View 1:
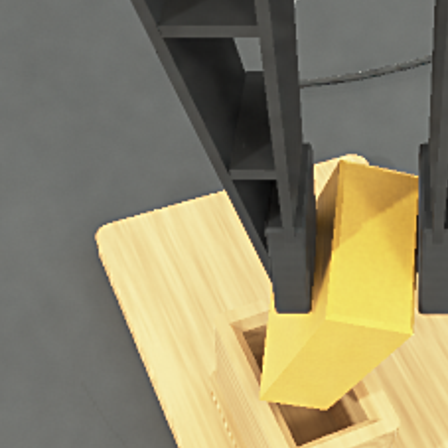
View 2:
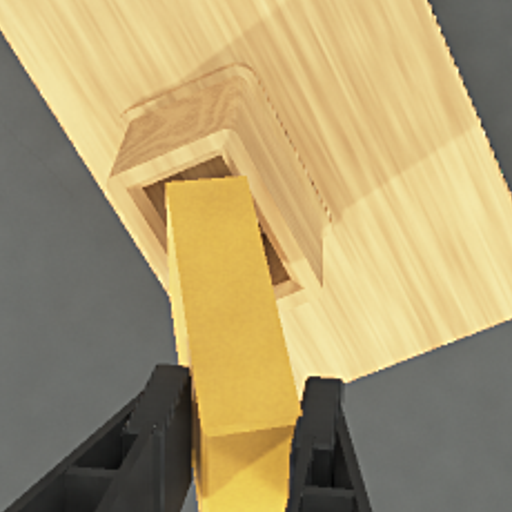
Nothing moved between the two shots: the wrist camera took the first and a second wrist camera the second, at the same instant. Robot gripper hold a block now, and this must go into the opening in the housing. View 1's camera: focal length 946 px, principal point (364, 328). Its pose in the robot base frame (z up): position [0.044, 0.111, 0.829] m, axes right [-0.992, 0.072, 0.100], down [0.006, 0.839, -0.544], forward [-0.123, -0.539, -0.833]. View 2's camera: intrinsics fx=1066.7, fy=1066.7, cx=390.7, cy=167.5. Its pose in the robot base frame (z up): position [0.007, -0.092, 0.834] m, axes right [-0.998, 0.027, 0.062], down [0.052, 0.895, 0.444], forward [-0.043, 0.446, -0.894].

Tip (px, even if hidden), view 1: (298, 342)
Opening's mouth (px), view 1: (304, 370)
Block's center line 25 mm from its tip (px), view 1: (329, 302)
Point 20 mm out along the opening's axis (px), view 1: (309, 317)
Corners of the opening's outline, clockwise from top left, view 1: (241, 327), (311, 304), (370, 414), (297, 442)
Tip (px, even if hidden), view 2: (206, 233)
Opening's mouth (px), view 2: (217, 239)
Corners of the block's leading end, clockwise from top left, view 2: (170, 182), (241, 176), (238, 278), (173, 285)
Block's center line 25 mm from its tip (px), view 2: (224, 335)
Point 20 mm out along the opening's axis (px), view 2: (208, 298)
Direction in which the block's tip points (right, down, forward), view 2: [-0.25, -0.64, 0.73]
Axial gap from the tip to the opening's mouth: 4.5 mm
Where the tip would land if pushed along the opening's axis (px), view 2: (208, 221)
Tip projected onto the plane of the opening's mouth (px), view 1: (297, 353)
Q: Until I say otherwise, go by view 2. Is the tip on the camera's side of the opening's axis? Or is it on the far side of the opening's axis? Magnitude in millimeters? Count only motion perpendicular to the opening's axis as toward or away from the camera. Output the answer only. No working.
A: 3.7 mm to the camera's side
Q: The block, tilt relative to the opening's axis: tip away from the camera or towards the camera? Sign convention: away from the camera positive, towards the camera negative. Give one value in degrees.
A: -12.1
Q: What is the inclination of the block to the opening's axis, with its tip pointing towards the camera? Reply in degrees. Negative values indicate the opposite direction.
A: 12.1
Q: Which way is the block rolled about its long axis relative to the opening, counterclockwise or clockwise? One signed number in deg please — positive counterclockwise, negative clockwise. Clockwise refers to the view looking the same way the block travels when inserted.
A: -27.2
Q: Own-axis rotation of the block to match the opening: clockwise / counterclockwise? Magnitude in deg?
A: 27.2° counterclockwise
